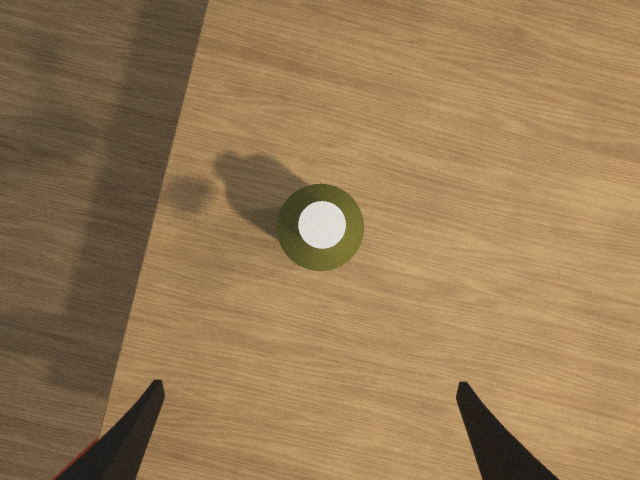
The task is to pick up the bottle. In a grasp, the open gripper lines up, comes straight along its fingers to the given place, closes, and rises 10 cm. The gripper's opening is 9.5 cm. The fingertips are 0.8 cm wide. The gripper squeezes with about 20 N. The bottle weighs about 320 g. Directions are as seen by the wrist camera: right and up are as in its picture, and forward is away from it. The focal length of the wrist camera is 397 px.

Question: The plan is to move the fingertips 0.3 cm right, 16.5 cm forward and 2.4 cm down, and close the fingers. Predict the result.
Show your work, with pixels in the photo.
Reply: Open fingertips: (255, 336) and (384, 337)
Their height above the table: 12.0 cm
Way in: clear.
Between the pads: nothing. They close 7.1 cm to the side of it.
Answer: The fingers miss it, and close on air.

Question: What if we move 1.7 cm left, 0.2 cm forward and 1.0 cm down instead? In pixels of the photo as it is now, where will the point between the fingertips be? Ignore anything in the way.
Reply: (261, 415)

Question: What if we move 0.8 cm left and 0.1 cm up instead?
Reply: (286, 384)
